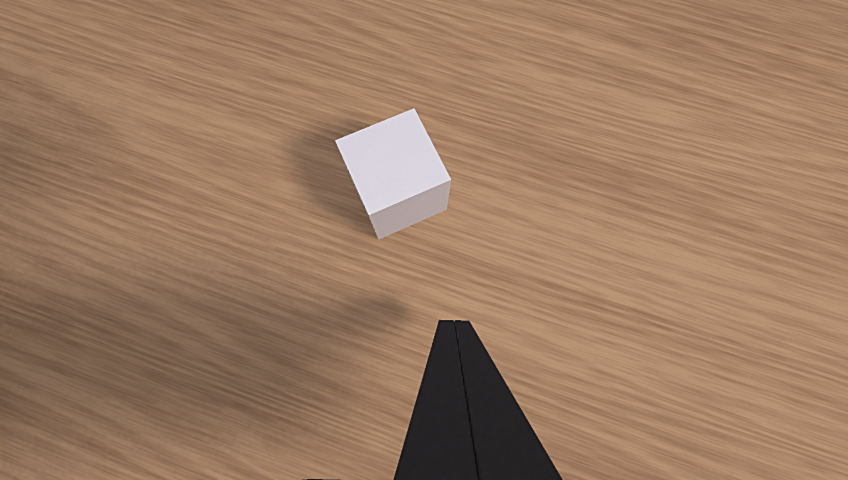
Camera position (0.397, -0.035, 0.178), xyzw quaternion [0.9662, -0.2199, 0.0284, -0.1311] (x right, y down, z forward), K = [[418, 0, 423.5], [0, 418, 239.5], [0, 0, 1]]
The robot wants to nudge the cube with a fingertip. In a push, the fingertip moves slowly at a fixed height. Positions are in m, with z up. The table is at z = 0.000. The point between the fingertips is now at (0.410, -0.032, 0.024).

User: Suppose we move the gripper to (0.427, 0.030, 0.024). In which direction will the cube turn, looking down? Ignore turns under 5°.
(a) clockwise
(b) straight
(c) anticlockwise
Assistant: c
